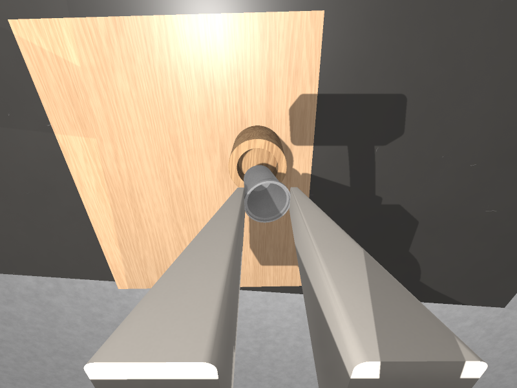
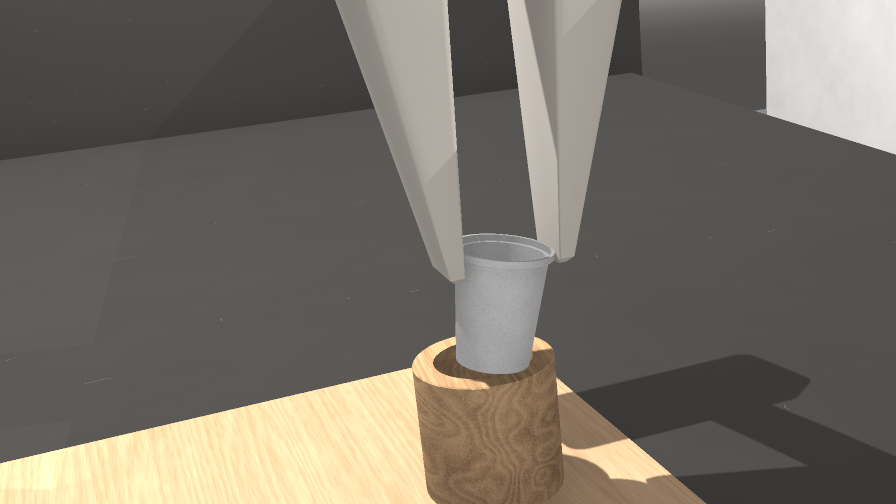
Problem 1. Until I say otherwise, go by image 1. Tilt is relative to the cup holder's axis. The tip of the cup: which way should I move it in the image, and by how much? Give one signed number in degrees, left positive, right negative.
-10°
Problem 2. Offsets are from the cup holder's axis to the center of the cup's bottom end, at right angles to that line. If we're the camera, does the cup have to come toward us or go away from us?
toward us
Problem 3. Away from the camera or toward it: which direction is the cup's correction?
Toward the camera.
